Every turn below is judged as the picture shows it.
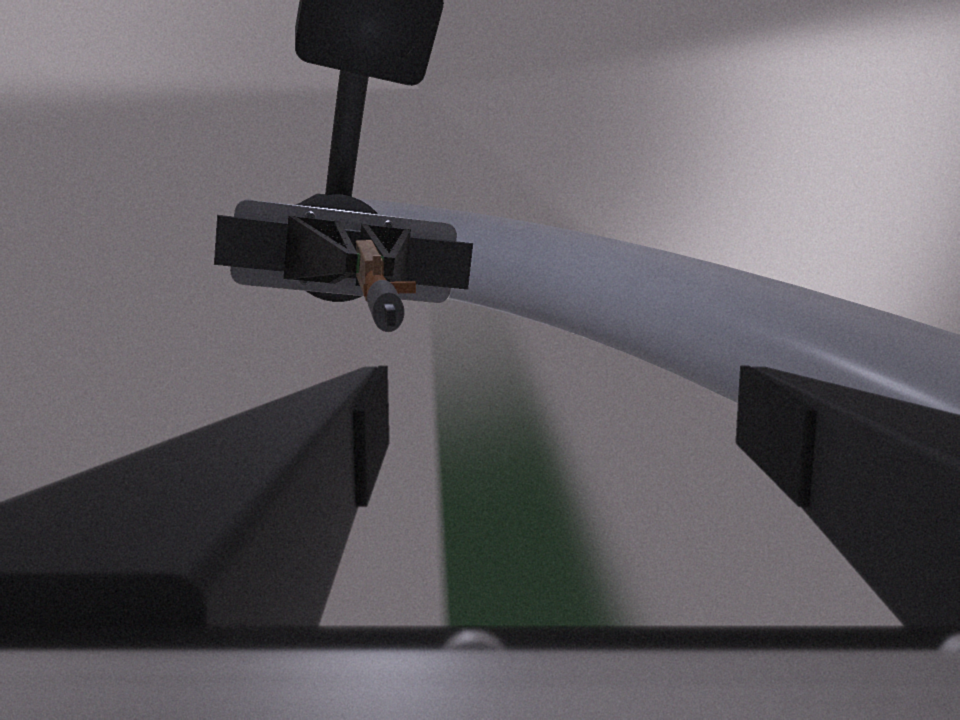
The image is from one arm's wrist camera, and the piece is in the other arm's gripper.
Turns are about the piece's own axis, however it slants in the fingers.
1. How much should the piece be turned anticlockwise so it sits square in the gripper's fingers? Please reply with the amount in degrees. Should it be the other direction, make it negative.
-7
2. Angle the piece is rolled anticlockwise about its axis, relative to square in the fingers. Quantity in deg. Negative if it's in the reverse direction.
+7
